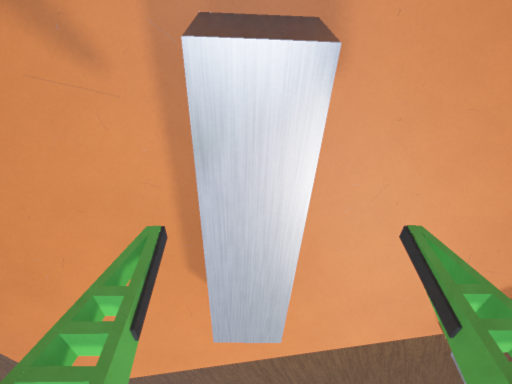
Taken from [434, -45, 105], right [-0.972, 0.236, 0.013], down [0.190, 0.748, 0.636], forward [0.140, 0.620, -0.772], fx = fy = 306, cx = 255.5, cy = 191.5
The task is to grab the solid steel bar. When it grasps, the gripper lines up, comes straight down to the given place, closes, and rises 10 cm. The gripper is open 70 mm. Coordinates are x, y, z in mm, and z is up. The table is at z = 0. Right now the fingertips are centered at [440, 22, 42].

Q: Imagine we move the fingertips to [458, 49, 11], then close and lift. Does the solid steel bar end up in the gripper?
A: Yes
